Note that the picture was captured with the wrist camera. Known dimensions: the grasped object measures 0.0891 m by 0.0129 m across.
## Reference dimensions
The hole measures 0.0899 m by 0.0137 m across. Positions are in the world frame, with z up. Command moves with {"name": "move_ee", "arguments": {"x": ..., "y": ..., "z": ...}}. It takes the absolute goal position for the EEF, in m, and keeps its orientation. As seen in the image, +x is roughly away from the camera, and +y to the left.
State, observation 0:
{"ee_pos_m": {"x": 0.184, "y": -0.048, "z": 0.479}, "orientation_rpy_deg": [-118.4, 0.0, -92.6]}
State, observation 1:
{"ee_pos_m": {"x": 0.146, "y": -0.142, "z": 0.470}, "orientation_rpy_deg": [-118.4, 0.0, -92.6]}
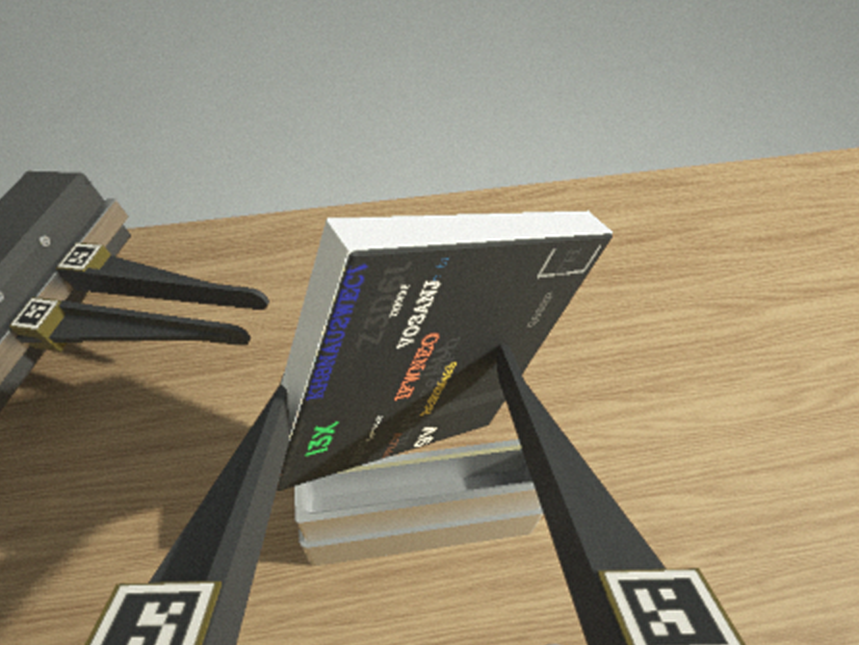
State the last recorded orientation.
[-118.4, 0.0, -92.6]
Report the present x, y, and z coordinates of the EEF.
{"x": 0.146, "y": -0.142, "z": 0.470}
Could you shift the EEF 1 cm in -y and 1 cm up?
{"name": "move_ee", "arguments": {"x": 0.146, "y": -0.152, "z": 0.480}}
